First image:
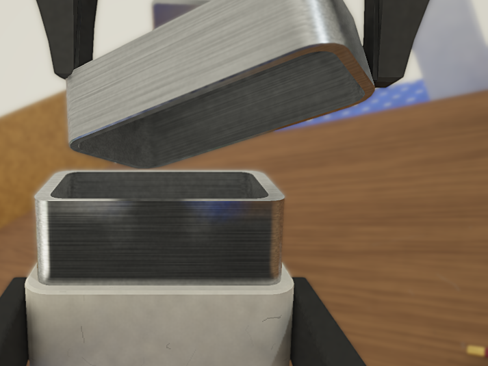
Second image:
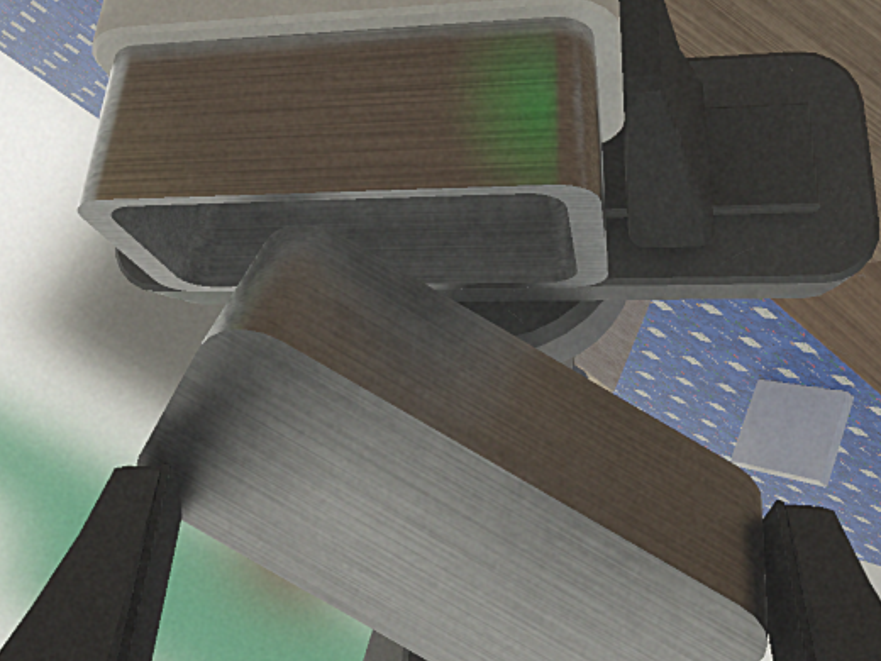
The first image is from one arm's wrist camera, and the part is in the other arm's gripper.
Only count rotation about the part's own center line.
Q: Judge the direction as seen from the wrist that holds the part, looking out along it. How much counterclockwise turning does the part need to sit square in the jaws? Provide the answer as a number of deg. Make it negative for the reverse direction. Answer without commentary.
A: +25.4
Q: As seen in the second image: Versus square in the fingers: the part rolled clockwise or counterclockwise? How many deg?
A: Clockwise, 25.4 deg
